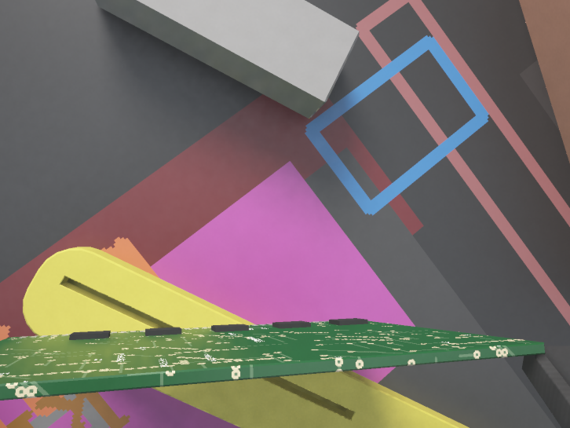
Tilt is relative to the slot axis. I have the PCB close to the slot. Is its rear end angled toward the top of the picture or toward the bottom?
Top

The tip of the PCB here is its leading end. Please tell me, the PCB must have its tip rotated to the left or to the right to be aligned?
To the right.

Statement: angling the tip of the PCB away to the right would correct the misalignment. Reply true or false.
true

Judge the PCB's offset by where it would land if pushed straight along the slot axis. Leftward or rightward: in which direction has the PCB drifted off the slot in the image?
Leftward

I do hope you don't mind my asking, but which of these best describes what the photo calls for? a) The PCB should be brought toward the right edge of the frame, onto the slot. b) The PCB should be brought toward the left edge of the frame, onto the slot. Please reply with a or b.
a

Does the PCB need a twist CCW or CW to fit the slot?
It needs a 27° twist CW.

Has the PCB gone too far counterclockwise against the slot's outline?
Yes

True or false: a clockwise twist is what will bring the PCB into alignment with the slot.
True

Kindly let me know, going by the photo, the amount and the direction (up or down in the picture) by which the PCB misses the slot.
Up, 6.7 mm
